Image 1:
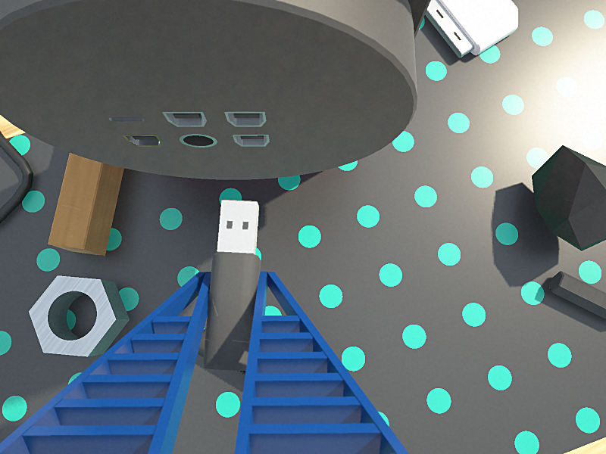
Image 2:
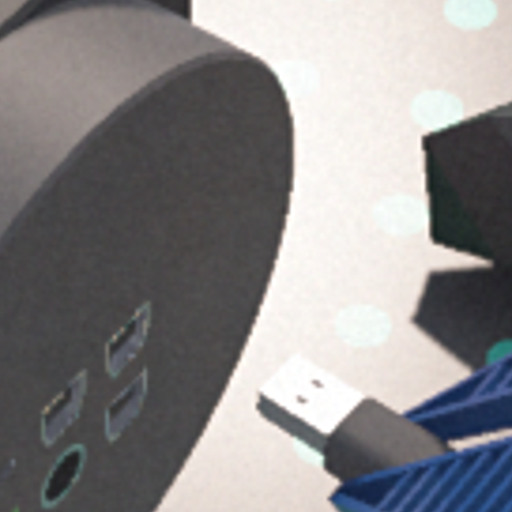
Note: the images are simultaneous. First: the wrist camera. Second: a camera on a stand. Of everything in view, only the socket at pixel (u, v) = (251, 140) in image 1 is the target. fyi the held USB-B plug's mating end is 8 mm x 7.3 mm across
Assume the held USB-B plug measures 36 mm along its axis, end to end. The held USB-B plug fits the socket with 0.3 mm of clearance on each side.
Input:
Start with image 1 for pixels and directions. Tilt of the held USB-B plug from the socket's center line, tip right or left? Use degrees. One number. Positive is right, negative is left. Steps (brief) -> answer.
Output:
Tip at (241, 204)
30 mm back along its center line: (230, 337)
If it were straight, that would be at (239, 337)
The difference has a component of 8.5 px left
At about 4.62 px/mm, that's 8.5 / 4.62 = 1.8 mm
Its back end leans asin(1.8 / 30) = 3° that way, so its tip points right
So: +3

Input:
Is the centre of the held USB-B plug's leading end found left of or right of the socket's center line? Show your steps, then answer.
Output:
Tip at (241, 204), socket at (251, 140)
Gap along the axis ≈ 24.3 mm
Pushed straight in, it lands at (243, 105)
Its miss has a component of 9.2 px left
Scale that way ≈ 3.83 px/mm
Offset = 9.2 / 3.83 = 2.4 mm
So: Left

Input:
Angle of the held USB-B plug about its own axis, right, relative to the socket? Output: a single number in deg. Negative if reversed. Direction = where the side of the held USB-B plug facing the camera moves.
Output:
-1

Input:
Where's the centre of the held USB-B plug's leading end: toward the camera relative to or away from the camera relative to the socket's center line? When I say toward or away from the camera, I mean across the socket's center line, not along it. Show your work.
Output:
Image 1: tip at (241, 204), socket at (251, 140)
Image 2: tip at (273, 387), socket at (125, 408)
Let g be the gap along the axis, d the offset away from image 1's camera, and s the offset to the right in image 1
s ≈ -2.4 mm
In image 1 it looks 14.5 mm out along the axis: 0.93 g + 0.36 d = 14.5
In image 2 it looks -12.5 mm across the axis (down is positive): 0.62 d - 0.78 s = -12.5
Solving: g = 24.6 mm, d = -23.2 mm
So: Toward

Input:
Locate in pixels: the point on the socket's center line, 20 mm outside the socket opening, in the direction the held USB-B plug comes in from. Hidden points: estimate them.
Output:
(251, 208)

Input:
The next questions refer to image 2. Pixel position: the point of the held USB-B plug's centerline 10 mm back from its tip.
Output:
(333, 424)

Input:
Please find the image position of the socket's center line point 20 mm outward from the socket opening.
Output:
(238, 473)

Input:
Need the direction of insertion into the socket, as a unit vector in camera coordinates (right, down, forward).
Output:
[-0.78, -0.49, 0.38]

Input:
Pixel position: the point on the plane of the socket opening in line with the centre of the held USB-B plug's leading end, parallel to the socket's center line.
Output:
(128, 305)

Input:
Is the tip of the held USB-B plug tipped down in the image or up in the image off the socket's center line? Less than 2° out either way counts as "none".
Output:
Up

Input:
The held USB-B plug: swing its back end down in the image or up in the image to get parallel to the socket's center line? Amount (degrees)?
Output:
3° up
